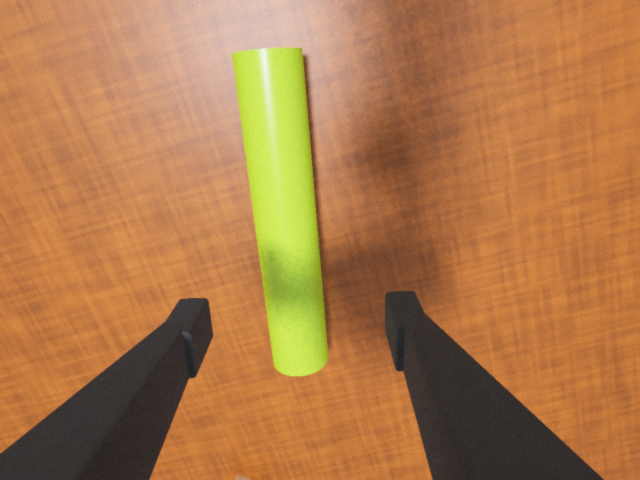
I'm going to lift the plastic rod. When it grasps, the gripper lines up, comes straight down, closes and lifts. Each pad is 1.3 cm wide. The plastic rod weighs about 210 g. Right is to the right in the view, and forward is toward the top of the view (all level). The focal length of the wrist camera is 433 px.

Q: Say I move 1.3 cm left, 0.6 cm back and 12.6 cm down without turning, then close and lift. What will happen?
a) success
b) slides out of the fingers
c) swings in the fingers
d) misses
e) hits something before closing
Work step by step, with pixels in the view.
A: Open fingertips: [237, 225] and [334, 221]
Their height above the table: 1.9 cm
Way in: clear.
The fingers overlap it by 2.0 cm from their tips.
Width at the pads: 3.9 cm
Once gripped, the pads press on it head-on.
Weight: about 210 g
Center of mass: [286, 224], 0.0 cm horizontally from the middle of where it's gripped
The pads can hold that.
Answer: a
